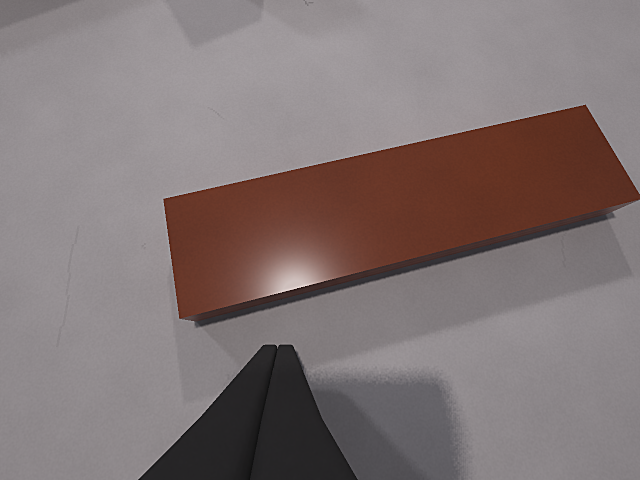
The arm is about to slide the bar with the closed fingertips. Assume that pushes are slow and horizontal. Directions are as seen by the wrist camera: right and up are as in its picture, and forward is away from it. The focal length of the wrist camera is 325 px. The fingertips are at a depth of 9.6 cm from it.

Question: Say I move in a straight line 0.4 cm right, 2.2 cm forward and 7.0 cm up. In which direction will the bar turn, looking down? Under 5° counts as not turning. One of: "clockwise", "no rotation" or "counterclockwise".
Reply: clockwise
